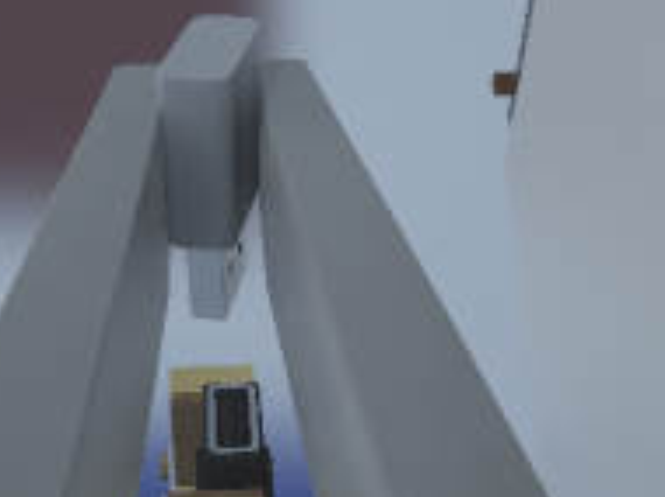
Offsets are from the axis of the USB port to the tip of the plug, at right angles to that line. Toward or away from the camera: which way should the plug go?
Toward the camera
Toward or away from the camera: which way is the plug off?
Away from the camera
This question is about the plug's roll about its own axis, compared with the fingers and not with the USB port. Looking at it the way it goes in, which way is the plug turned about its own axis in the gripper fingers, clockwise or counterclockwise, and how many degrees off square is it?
15° clockwise
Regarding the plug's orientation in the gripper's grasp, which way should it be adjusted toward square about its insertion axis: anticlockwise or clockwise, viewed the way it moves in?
Anticlockwise
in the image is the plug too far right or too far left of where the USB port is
too far left
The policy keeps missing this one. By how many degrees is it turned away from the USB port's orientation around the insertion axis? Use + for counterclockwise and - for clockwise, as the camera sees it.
-15°
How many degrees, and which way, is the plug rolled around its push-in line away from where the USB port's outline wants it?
15° clockwise.
